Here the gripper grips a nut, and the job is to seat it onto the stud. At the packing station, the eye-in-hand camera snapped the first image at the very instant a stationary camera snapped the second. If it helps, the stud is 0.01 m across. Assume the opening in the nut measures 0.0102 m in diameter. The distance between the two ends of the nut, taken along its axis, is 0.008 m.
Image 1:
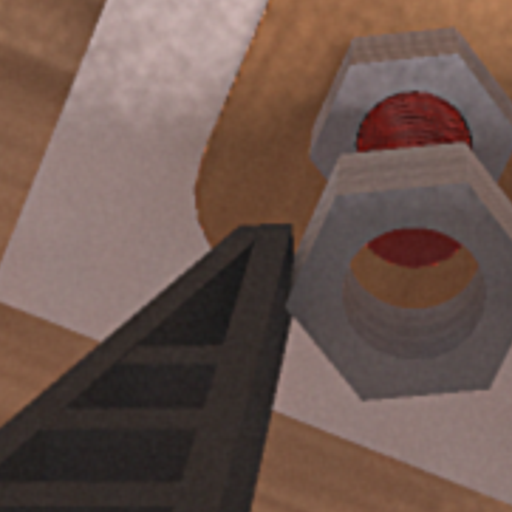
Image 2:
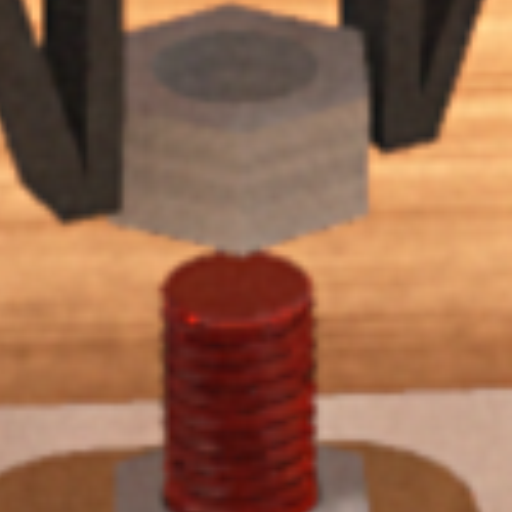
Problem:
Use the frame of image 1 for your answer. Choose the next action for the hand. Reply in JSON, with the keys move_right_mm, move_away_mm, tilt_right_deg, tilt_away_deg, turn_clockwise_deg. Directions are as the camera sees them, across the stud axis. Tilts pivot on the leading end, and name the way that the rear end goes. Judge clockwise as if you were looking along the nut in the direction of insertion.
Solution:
{"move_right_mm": 0.0, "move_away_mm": 0.1, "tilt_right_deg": 0, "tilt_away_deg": 0, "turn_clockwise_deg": 0}
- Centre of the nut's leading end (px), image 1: (414, 246)
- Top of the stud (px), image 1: (414, 214)
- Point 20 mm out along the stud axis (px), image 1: (414, 325)
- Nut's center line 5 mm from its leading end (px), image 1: (414, 273)
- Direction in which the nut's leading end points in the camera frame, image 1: [0.02, -0.29, 0.96]
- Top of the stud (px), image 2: (237, 283)
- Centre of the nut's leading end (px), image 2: (236, 188)
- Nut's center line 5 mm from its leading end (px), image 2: (235, 117)
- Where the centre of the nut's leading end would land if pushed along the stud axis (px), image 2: (238, 283)
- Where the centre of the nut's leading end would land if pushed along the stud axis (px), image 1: (414, 212)

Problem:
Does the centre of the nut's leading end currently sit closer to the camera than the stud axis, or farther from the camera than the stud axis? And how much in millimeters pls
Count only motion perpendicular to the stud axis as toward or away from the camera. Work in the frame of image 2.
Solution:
Closer, 0.1 mm
